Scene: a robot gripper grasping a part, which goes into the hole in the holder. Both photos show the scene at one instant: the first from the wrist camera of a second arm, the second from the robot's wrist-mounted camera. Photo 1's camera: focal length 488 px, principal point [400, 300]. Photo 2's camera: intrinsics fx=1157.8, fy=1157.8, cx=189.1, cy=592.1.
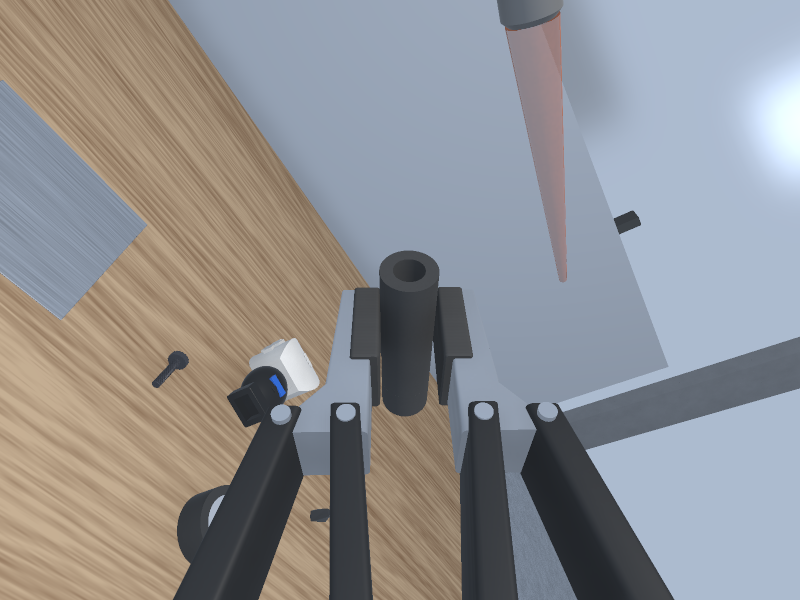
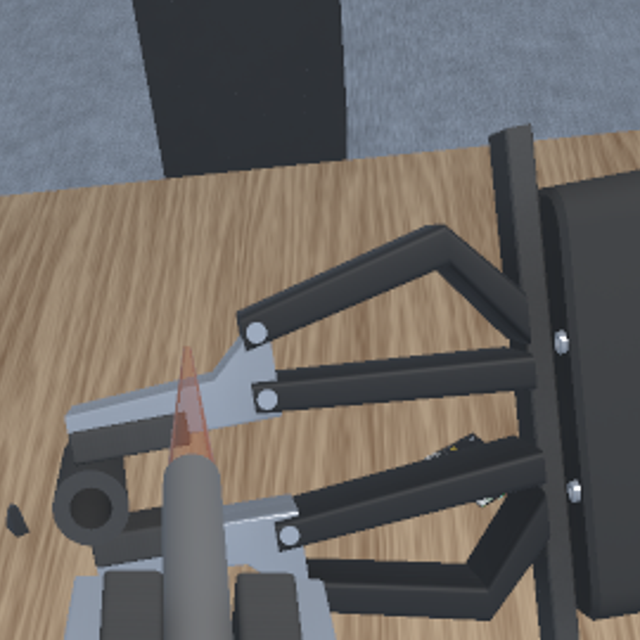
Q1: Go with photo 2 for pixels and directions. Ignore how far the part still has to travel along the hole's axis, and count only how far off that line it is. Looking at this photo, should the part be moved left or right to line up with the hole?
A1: It should be moved left.

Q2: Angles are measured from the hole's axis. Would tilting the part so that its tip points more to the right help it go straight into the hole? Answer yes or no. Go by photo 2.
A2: no

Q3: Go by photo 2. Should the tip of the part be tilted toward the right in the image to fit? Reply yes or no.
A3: no

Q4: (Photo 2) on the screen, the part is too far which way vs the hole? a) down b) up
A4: b

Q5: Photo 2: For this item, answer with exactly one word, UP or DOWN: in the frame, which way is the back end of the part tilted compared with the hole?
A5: DOWN
